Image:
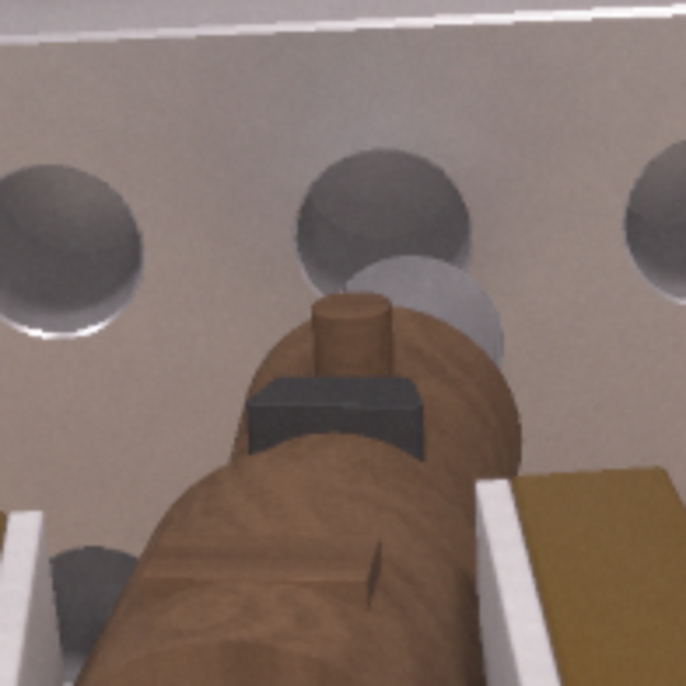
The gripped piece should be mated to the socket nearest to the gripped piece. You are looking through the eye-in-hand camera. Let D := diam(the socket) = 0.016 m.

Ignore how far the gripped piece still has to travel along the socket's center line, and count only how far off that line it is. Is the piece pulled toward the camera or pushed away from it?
pushed
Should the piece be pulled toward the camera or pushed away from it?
pulled
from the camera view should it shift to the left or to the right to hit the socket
to the left
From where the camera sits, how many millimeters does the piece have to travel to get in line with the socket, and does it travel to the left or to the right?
2.2 mm, to the left
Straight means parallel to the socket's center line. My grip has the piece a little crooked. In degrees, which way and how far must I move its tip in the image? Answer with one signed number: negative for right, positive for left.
9°
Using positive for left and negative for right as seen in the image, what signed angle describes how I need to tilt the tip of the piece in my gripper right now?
9°
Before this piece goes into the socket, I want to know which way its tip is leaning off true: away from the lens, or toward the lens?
Away from the lens
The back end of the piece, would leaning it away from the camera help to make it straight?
Yes
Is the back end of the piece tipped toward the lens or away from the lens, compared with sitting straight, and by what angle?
Toward the lens, 2°
